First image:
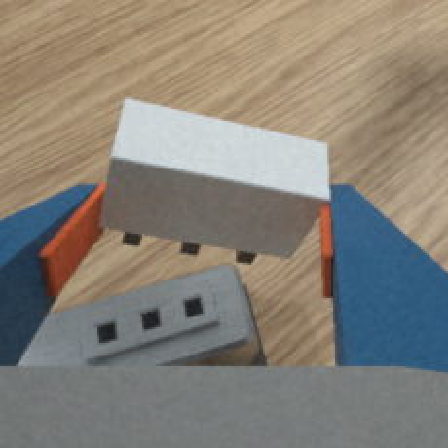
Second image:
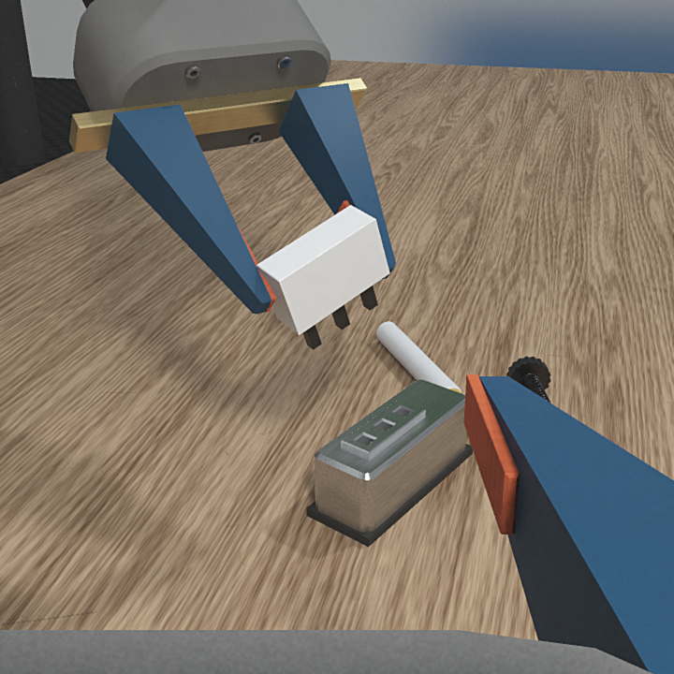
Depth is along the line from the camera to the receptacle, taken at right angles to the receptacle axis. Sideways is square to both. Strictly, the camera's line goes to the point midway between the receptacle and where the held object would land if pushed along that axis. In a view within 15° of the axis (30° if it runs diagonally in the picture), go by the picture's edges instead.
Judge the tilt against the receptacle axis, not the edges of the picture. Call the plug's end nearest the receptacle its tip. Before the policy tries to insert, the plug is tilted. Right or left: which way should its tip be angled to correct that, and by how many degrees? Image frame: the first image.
Right, 20 degrees
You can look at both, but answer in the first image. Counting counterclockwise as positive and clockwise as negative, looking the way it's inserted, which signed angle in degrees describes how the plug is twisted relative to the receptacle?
-17°
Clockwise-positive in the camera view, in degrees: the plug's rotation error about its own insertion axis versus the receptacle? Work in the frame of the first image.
17°
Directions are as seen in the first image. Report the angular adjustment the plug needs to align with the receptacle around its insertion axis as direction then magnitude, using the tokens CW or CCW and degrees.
CCW 17
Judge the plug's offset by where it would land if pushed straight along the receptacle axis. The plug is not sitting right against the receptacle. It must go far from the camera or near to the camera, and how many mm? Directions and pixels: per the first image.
Far from the camera, by 9.9 mm.
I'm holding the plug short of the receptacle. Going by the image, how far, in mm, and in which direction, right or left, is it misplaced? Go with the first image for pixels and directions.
15.7 mm, right
